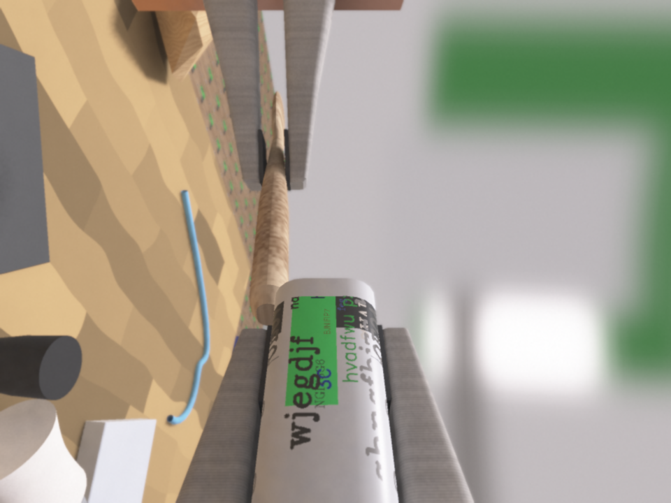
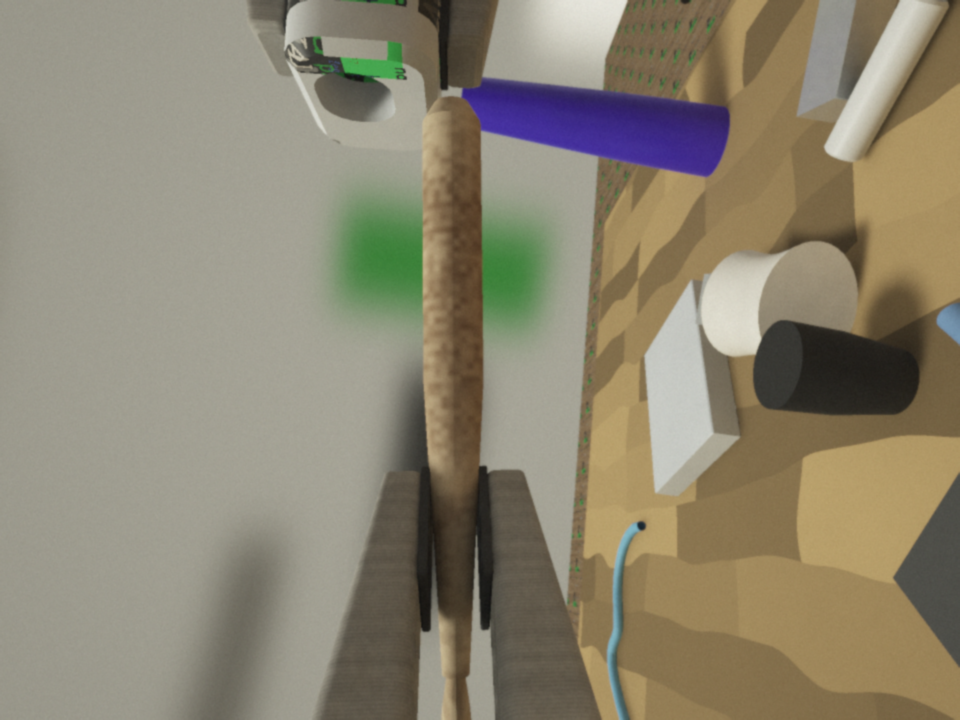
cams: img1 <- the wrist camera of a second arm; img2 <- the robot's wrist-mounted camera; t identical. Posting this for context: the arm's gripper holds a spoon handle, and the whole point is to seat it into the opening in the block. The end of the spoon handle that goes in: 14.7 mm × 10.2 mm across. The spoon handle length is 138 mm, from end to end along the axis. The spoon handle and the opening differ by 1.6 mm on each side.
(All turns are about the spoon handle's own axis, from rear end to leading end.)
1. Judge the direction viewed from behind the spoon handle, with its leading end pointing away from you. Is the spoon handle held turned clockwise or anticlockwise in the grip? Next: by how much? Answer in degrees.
0 degrees
